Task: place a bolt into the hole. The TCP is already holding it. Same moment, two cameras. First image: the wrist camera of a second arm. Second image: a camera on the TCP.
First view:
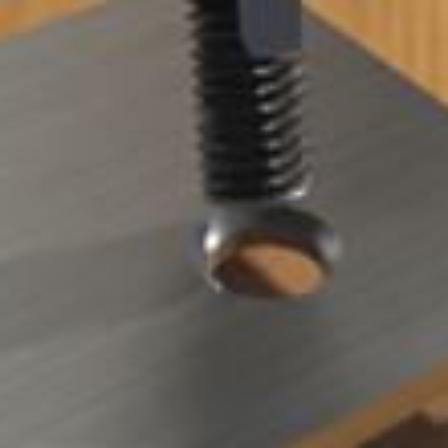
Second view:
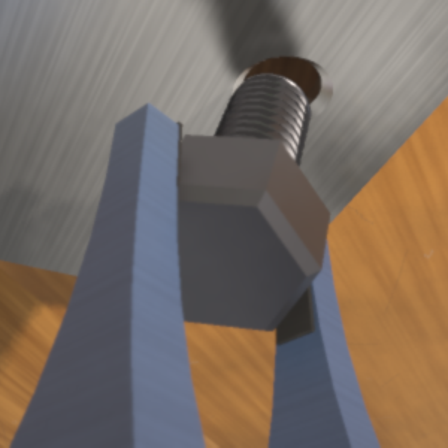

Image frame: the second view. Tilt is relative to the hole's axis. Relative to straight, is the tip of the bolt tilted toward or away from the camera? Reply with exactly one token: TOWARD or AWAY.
AWAY
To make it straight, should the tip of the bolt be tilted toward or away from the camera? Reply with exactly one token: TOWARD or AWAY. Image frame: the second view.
TOWARD
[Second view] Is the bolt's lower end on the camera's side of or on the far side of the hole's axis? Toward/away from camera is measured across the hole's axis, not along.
Camera's side
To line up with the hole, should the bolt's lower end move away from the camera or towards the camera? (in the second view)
Away
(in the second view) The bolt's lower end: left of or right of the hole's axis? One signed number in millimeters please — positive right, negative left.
-2.7
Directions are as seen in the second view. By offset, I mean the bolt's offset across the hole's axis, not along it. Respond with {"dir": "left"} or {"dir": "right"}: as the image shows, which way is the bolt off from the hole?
{"dir": "left"}
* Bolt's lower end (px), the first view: [257, 194]
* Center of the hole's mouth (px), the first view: [267, 250]
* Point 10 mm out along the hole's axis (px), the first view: [268, 191]
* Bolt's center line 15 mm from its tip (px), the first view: [249, 87]
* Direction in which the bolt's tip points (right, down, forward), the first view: [0.07, 0.99, 0.13]
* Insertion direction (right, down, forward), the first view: [-0.03, 0.88, 0.47]
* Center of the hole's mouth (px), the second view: [282, 93]
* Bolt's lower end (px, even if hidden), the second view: [270, 108]
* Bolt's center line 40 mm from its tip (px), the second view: [225, 240]
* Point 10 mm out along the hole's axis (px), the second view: [287, 130]
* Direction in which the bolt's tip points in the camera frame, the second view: [0.22, -0.46, 0.86]
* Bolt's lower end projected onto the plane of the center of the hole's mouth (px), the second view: [268, 84]
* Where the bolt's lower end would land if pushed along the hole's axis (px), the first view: [256, 232]
